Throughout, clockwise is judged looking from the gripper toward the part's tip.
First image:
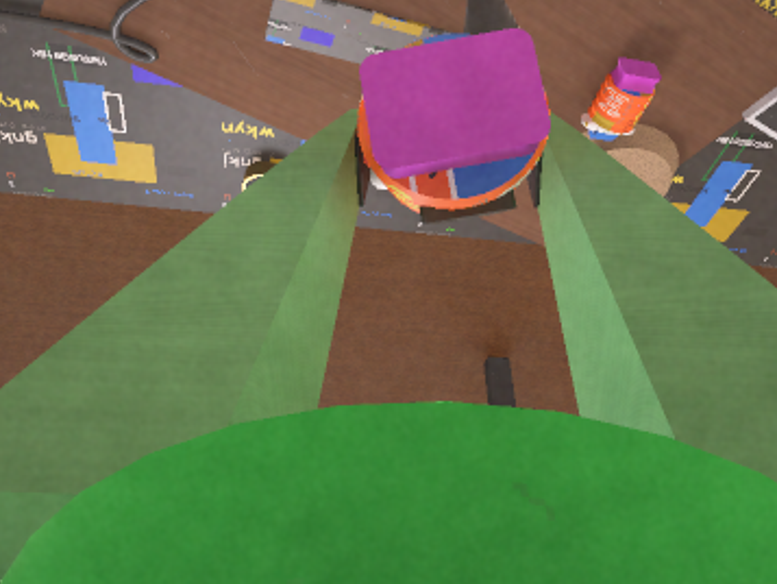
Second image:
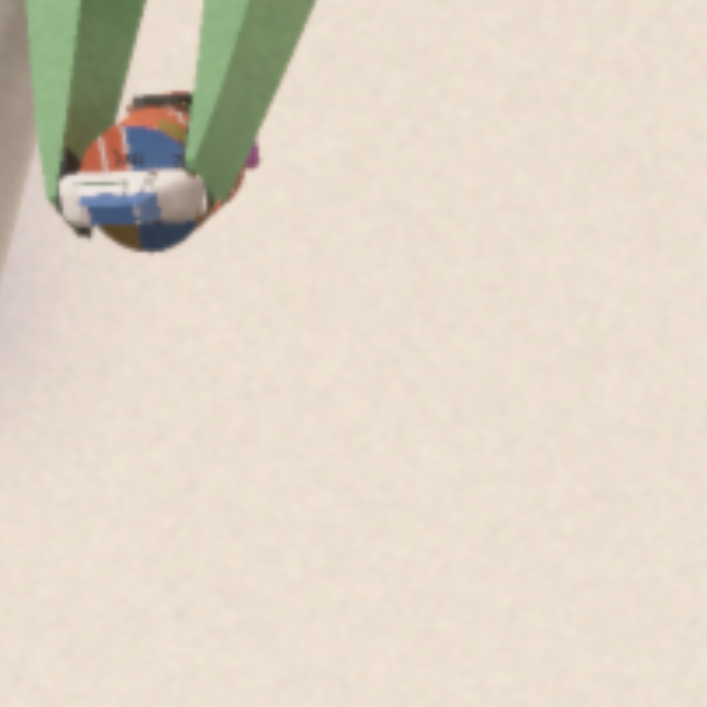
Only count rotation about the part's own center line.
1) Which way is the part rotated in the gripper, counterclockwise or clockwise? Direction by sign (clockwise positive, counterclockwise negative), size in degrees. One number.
-11
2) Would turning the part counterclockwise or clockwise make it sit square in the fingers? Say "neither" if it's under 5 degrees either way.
Clockwise
